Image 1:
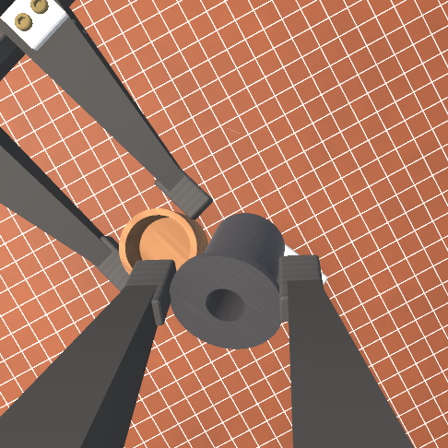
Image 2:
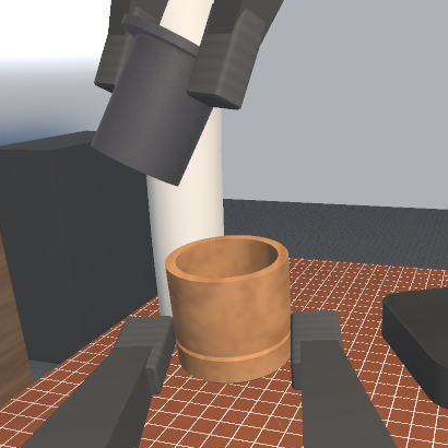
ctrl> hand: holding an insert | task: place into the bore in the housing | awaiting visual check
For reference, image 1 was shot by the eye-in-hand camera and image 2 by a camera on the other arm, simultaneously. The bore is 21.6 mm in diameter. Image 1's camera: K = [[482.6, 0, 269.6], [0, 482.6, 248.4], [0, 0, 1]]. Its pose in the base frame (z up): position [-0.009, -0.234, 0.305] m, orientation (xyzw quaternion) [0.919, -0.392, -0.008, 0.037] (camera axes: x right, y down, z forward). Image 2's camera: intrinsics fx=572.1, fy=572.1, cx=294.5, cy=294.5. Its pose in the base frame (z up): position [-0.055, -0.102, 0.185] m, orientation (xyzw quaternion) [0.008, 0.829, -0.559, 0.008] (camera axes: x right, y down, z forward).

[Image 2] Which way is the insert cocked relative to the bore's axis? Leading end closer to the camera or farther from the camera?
closer
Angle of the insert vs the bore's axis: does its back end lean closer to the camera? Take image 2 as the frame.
no
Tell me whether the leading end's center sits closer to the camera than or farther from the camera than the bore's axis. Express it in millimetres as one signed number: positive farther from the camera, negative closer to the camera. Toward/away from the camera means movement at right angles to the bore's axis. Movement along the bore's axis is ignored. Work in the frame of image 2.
25.9
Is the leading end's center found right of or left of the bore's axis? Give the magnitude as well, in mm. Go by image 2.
17.2 mm left
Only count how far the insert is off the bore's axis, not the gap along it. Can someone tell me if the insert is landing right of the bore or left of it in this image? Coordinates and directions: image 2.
It's landing left of it.
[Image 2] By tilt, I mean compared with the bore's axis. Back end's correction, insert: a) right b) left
b
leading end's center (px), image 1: (249, 245)
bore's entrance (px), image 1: (157, 247)
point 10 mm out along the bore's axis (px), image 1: (149, 248)
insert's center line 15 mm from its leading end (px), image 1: (237, 274)
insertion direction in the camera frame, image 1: [0.03, -0.01, 1.00]
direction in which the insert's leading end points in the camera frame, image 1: [0.17, -0.53, 0.83]
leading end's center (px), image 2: (135, 166)
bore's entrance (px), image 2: (227, 256)
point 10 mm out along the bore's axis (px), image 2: (222, 210)
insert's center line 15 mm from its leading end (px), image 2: (161, 105)
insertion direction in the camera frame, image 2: [0.04, 0.90, 0.44]
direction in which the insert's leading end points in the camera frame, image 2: [-0.44, 0.89, 0.15]
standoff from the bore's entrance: 14.7 mm
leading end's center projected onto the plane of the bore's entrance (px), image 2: (145, 225)
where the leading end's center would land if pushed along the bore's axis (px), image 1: (252, 244)
